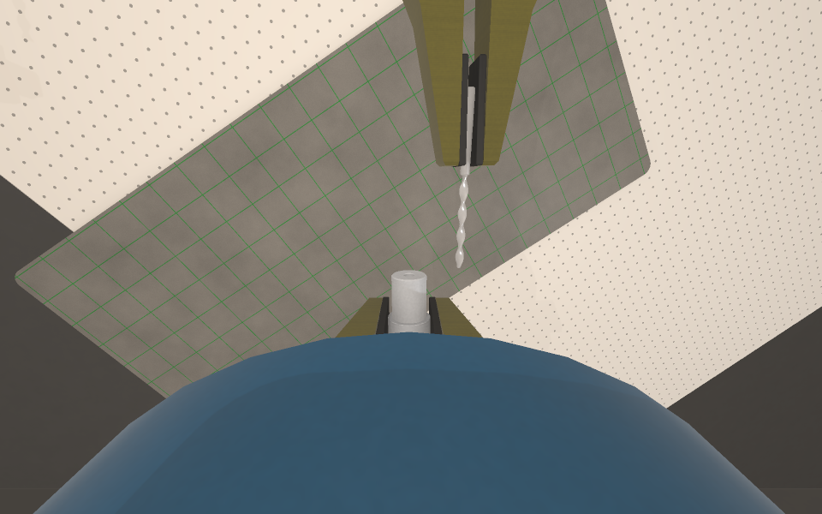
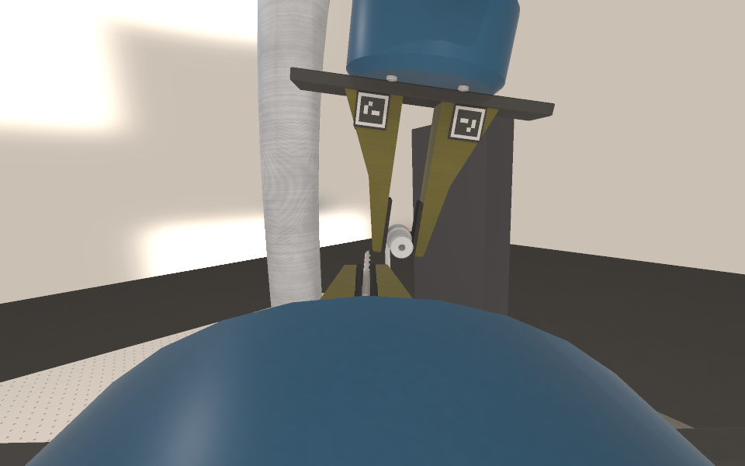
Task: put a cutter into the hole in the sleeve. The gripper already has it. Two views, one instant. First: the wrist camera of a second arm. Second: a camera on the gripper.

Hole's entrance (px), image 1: (409, 274)
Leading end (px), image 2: (367, 253)
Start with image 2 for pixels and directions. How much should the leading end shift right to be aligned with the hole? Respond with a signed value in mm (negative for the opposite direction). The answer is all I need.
18.5
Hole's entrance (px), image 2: (401, 247)
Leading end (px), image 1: (458, 266)
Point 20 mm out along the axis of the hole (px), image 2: (406, 260)
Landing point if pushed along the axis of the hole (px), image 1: (458, 270)
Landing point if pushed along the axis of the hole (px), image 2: (367, 252)
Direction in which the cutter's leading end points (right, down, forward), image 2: [0.00, -0.22, 0.97]
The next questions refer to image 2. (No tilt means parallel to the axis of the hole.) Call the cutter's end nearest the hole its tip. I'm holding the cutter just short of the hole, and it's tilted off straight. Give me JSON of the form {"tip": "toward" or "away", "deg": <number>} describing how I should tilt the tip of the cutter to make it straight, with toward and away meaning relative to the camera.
{"tip": "toward", "deg": 3}
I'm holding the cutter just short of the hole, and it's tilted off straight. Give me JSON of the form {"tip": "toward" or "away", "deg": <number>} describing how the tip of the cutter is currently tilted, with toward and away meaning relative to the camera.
{"tip": "away", "deg": 3}
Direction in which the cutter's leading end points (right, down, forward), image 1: [-0.02, 0.95, 0.30]
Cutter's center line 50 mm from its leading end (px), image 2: (366, 289)
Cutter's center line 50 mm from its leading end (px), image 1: (468, 116)
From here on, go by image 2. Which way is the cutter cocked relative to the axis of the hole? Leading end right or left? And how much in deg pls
0°
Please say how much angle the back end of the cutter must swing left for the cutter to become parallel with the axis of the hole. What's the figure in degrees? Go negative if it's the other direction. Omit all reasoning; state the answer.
0
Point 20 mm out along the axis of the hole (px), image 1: (408, 217)
